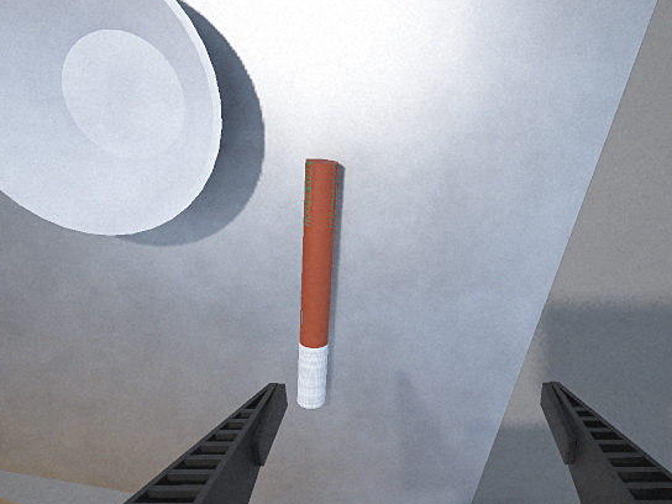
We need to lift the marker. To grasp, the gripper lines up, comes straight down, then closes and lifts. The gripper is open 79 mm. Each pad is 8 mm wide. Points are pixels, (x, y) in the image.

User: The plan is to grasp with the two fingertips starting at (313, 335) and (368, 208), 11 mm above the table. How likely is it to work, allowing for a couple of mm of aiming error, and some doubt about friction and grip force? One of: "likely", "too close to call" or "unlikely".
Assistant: unlikely
